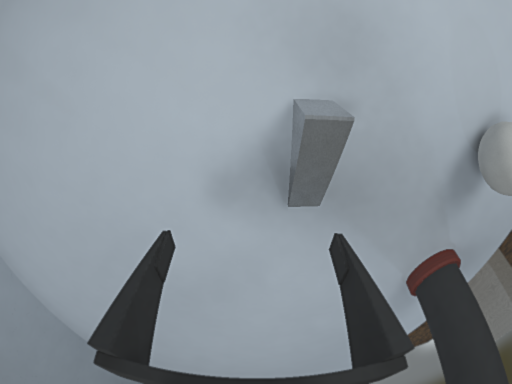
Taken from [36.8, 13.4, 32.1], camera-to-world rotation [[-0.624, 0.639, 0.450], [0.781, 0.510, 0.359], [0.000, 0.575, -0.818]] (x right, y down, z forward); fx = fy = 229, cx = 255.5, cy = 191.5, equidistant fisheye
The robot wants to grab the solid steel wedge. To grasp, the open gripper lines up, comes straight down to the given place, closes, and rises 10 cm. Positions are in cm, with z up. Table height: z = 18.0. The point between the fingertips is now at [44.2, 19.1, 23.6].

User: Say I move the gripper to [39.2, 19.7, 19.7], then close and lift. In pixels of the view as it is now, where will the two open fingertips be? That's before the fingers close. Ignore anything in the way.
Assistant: [237, 150] and [376, 156]

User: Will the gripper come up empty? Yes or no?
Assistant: No

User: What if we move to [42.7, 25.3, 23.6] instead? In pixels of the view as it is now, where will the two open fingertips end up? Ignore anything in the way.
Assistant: [272, 268] and [395, 260]

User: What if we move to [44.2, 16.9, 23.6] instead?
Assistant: [140, 219] and [306, 224]

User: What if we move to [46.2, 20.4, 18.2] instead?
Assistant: [194, 210] and [306, 212]
